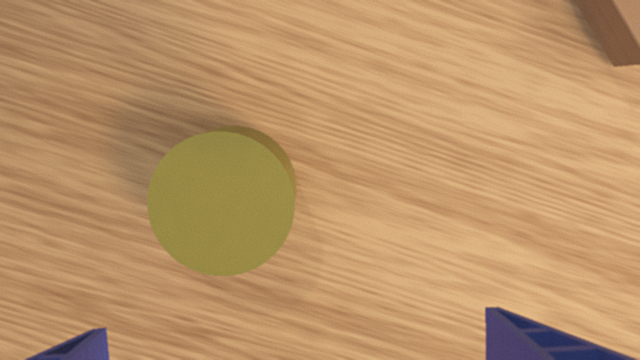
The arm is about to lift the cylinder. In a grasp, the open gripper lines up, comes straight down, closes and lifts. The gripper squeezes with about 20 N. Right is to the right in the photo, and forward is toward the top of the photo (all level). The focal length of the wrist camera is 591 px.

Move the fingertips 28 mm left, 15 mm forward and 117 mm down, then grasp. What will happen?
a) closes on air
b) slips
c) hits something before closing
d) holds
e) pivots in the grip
d

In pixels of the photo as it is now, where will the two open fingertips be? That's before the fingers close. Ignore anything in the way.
(133, 198) and (332, 188)

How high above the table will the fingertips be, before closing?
26 mm
